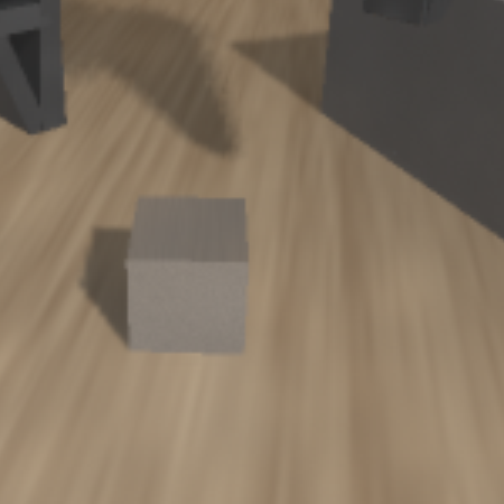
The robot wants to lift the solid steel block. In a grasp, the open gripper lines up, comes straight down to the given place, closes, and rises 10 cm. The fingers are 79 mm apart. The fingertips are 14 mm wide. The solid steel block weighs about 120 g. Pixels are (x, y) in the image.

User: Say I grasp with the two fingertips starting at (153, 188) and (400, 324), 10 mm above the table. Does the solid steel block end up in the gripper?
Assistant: No
